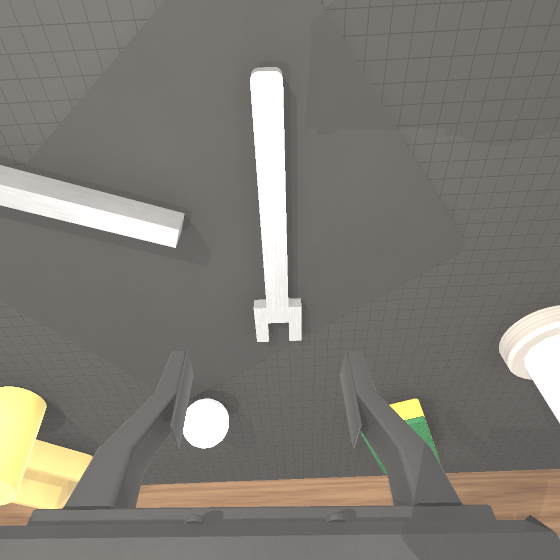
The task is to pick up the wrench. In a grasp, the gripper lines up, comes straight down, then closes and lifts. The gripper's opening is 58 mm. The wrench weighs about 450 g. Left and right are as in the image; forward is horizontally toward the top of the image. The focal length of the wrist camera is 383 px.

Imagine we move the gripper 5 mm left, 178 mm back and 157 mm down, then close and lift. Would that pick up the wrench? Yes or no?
No

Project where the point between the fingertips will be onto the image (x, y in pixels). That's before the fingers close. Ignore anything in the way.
(267, 350)

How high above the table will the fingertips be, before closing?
8 mm

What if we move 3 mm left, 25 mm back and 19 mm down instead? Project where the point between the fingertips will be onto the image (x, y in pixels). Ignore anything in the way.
(261, 364)

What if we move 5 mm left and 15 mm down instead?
(255, 334)
